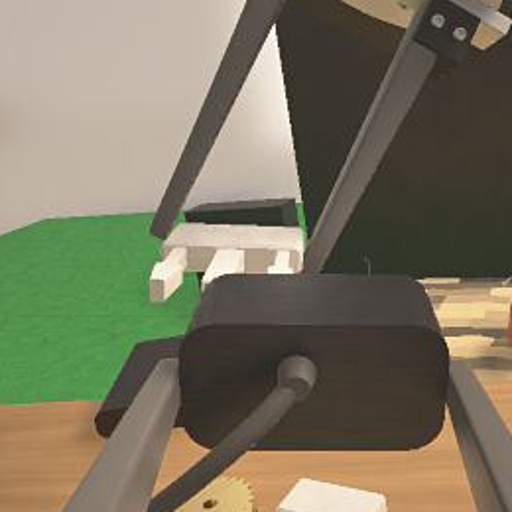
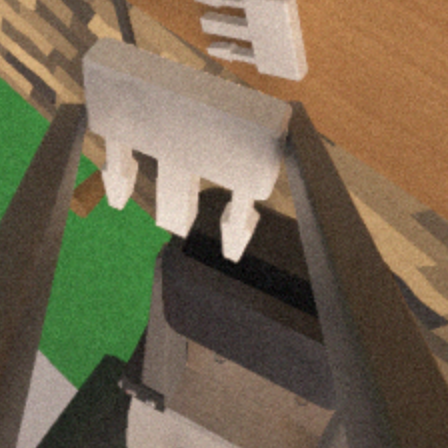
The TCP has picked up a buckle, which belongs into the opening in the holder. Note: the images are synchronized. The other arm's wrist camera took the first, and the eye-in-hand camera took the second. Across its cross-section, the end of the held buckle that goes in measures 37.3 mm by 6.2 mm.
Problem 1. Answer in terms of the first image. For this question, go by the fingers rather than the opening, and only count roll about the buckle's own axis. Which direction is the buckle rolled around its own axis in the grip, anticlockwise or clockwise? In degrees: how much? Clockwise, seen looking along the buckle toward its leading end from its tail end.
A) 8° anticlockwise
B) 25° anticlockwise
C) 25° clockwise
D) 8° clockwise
C
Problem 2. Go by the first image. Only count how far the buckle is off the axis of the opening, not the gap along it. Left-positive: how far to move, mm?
-21.0 mm
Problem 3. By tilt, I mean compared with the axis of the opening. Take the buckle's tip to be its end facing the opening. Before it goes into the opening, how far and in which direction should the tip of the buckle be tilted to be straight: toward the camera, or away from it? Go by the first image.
3° away from the camera
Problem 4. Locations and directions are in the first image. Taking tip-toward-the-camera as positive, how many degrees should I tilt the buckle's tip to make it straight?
-3 degrees
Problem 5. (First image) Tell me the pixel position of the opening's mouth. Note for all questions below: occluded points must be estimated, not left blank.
(300, 311)
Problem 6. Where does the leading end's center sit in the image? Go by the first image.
(216, 292)
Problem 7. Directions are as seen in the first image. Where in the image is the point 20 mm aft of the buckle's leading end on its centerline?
(227, 267)
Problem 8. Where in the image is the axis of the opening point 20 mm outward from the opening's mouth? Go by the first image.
(302, 279)
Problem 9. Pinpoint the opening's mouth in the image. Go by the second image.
(258, 274)
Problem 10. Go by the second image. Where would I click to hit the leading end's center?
(176, 221)
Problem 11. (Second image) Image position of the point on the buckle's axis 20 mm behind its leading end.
(179, 171)
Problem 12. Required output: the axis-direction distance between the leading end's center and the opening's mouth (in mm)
8.7
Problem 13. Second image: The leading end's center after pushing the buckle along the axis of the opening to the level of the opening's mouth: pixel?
(176, 239)
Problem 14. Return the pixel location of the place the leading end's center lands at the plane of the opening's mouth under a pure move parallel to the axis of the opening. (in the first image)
(211, 307)
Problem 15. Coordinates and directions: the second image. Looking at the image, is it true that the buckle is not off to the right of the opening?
Yes
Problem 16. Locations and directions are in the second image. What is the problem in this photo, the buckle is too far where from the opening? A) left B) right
A
